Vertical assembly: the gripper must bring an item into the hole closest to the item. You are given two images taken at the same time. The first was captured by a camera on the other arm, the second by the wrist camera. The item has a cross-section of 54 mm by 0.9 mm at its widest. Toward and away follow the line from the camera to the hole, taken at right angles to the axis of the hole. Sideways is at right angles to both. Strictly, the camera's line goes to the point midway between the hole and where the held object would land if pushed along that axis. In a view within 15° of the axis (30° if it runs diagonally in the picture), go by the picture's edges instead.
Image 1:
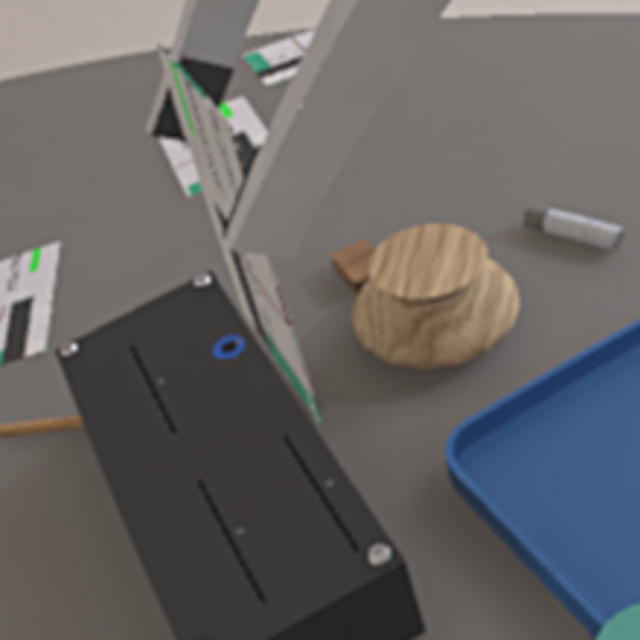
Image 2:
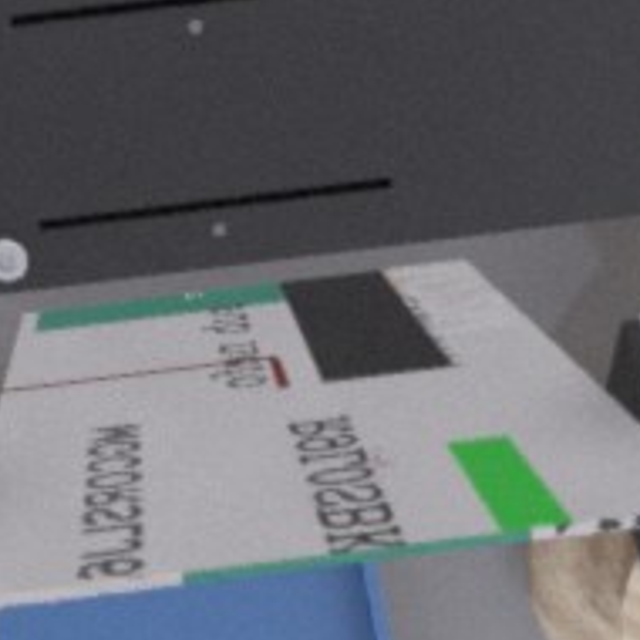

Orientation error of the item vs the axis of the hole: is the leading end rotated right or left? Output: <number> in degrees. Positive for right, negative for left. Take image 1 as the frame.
0

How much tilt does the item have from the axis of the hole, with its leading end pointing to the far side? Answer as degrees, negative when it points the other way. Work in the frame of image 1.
0

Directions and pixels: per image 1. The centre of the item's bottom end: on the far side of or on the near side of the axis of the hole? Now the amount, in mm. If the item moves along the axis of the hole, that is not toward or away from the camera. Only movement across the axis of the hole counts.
far side, 1 mm
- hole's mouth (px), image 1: (318, 489)
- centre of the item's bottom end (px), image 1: (280, 363)
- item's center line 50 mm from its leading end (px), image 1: (231, 213)
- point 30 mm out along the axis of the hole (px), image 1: (295, 424)
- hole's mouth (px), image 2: (216, 204)
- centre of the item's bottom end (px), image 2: (245, 289)
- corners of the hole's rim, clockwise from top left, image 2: (44, 220), (385, 178), (386, 188), (46, 230)
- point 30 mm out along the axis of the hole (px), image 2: (228, 240)
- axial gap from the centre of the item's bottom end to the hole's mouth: 53 mm
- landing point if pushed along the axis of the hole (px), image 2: (220, 216)
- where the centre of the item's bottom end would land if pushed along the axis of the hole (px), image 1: (323, 486)
